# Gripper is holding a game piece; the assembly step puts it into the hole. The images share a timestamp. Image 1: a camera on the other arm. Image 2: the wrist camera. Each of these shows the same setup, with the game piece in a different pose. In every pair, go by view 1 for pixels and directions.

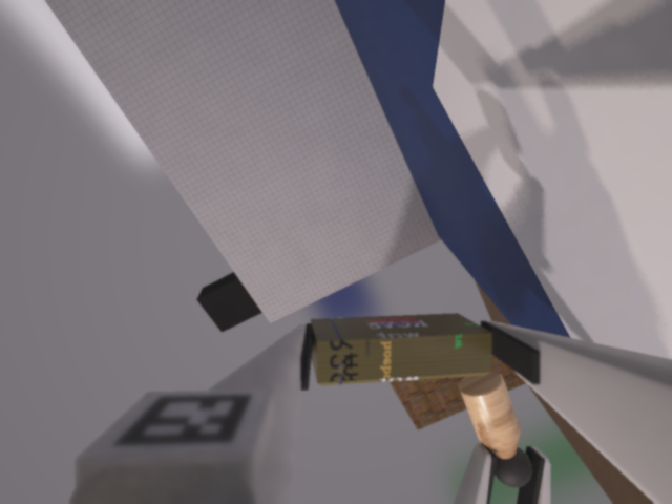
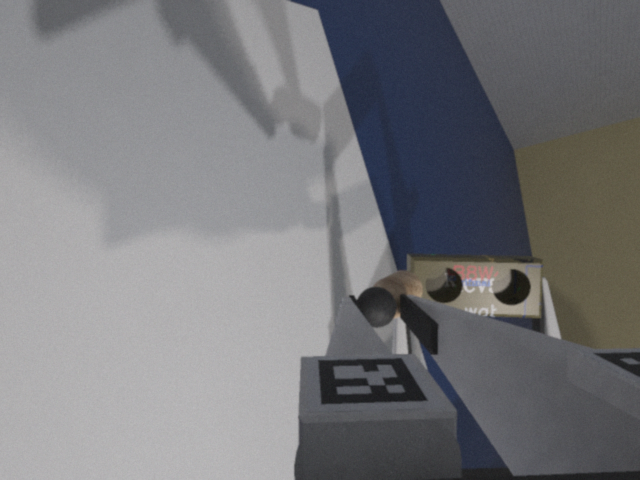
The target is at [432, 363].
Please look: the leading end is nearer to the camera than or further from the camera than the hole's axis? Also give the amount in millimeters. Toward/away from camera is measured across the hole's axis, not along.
further, 8.3 mm

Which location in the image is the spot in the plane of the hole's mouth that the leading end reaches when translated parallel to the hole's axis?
[480, 361]

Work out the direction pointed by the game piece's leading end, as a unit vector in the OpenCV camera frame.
[-0.37, -0.92, -0.12]

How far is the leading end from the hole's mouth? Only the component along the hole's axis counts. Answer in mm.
8.4 mm

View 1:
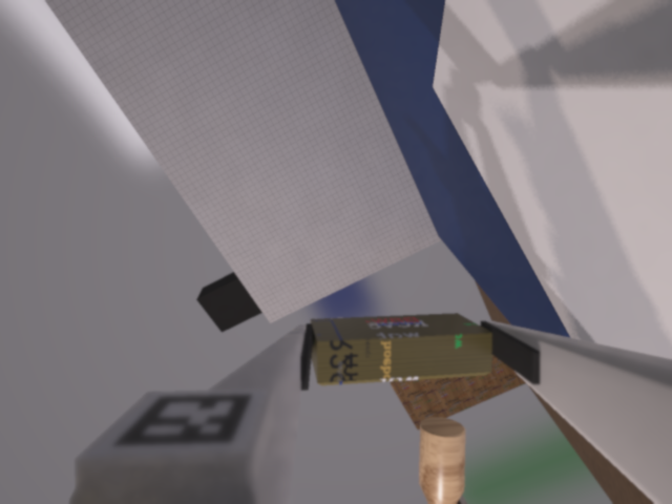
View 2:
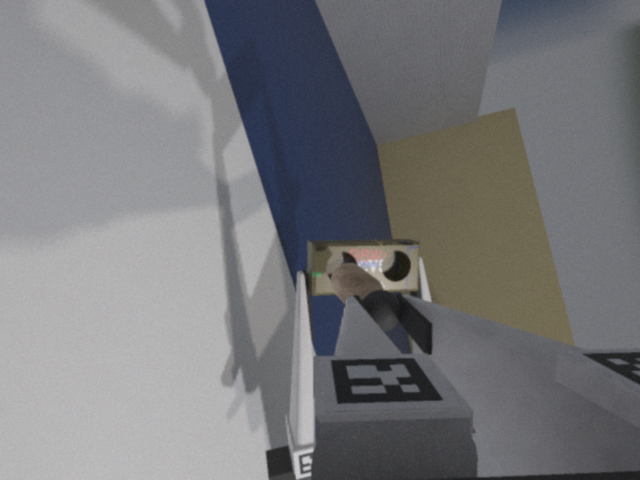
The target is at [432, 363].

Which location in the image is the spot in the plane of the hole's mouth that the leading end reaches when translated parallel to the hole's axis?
[443, 364]

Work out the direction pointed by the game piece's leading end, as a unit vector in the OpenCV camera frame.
[0.03, -1.00, 0.02]

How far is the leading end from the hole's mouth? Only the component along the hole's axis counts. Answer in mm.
24.7 mm
